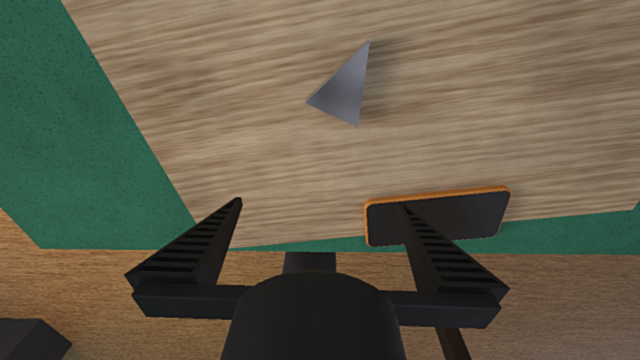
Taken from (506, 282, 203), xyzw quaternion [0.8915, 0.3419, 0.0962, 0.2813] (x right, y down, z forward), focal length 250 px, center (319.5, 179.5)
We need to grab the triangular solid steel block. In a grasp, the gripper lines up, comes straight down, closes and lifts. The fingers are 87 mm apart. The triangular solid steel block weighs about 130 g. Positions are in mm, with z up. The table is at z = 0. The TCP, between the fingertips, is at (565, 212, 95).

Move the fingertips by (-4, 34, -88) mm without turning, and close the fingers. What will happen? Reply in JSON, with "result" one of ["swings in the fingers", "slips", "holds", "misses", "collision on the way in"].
{"result": "holds"}

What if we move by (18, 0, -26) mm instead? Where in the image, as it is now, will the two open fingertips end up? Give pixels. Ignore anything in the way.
(276, 190) and (404, 194)

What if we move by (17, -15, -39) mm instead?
(265, 191) and (382, 195)

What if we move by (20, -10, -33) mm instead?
(271, 194) and (393, 198)

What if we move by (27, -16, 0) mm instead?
(265, 238) and (403, 243)

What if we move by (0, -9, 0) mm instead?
(234, 209) and (384, 215)

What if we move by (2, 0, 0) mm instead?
(245, 203) and (399, 208)

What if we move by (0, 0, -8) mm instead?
(245, 192) and (393, 197)

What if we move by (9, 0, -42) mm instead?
(269, 170) and (390, 174)
